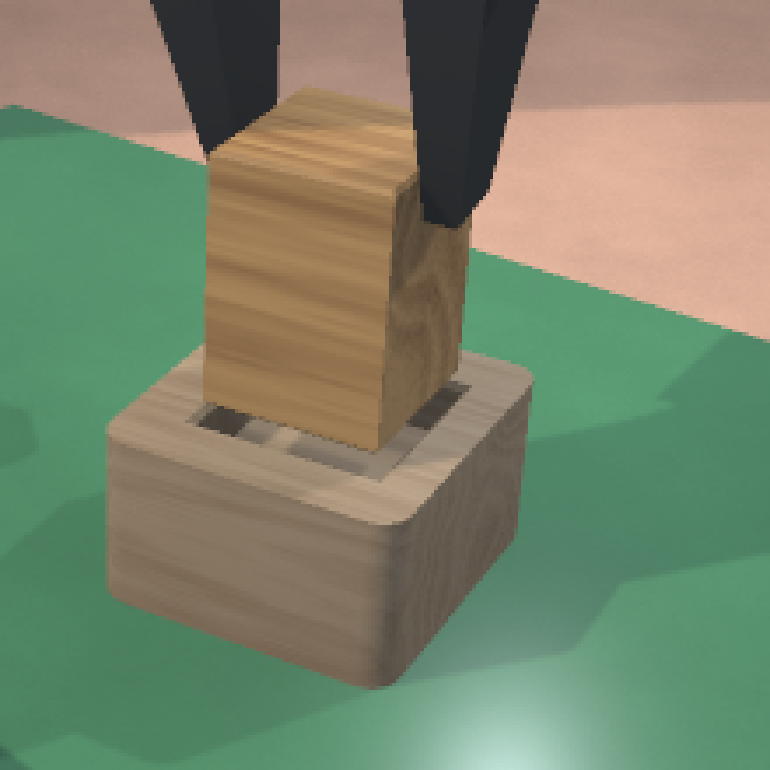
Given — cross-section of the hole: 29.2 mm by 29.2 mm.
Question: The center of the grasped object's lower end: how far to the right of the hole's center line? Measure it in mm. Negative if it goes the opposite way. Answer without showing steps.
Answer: 0

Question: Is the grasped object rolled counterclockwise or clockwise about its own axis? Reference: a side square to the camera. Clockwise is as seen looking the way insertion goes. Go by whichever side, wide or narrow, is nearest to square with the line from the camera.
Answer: Clockwise
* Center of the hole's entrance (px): (330, 404)
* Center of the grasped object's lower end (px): (331, 389)
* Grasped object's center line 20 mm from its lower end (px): (338, 266)
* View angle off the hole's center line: 60°
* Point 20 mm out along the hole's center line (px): (337, 282)
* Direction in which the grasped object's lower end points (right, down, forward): [0.02, 0.86, 0.51]
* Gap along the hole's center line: 2 mm
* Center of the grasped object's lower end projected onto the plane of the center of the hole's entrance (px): (330, 403)
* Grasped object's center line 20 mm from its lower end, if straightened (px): (338, 266)
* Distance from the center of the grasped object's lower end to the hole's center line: 0 mm
